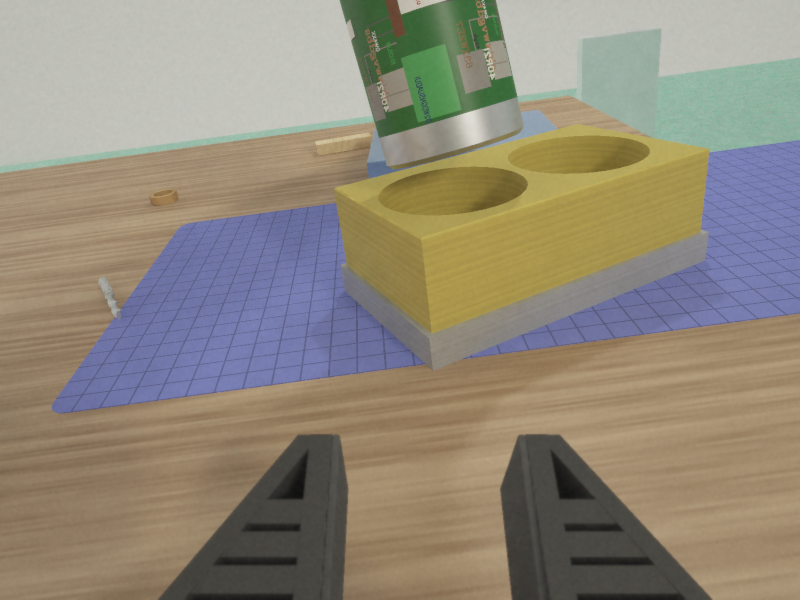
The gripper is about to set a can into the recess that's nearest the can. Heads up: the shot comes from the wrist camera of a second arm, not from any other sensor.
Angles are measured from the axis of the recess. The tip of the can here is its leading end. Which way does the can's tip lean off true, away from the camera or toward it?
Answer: Toward
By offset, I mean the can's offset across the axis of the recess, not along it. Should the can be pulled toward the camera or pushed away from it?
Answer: pulled
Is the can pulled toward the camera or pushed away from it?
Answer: pushed
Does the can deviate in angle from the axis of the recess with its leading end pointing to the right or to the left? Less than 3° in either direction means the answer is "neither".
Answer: Right
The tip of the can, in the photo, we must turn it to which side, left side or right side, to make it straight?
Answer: left
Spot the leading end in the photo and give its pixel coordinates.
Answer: (455, 150)
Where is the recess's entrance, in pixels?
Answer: (451, 188)
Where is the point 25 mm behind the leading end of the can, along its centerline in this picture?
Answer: (440, 91)
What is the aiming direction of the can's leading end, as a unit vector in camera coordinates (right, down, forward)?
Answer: [0.28, 0.93, 0.26]
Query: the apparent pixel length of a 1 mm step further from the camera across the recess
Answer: 0.7
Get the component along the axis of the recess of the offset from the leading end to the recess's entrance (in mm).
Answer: 15.8
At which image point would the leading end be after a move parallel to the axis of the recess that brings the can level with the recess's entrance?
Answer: (458, 185)
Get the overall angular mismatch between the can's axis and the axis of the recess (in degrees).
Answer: 15
